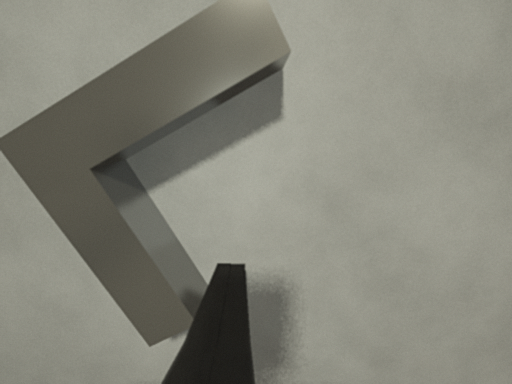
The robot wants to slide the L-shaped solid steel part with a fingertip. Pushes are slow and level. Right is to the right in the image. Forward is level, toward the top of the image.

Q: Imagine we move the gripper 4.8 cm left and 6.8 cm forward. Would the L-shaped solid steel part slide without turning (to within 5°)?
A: Yes

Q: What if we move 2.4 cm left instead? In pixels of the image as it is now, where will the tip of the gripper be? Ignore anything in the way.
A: [177, 272]
